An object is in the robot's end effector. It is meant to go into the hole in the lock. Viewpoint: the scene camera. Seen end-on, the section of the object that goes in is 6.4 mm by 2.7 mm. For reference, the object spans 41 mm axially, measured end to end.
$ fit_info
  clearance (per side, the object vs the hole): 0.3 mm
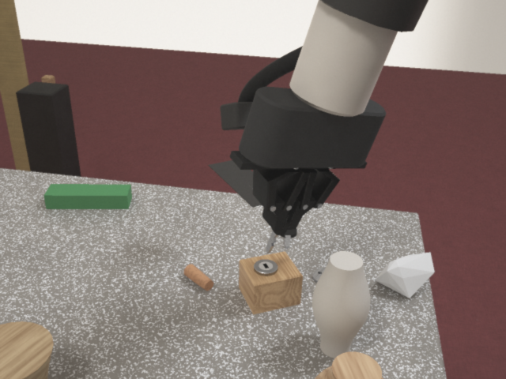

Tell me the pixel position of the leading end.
x=268, y=252
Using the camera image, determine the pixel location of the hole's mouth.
x=265, y=265
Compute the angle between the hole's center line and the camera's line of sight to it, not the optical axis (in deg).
54°
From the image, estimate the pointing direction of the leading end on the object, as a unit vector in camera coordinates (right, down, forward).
[-0.29, 0.83, 0.48]
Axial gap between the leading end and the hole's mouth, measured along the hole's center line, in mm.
16 mm
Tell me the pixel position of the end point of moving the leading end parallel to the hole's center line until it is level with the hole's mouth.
x=267, y=268
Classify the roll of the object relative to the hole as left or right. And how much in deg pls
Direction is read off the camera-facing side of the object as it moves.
Unclear from this view: probably between 7° left and 47° right. I'd look again from closer, or from another side.
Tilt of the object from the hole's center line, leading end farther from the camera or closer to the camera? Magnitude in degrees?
farther, 1°
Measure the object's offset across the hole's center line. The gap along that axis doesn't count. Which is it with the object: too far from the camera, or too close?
Too close to the camera, 3 mm.
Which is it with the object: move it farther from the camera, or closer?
Move it farther from the camera, 3 mm.
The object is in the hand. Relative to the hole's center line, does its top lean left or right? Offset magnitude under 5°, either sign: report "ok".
right
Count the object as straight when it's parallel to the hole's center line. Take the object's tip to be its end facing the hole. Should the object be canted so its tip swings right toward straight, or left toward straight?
Right
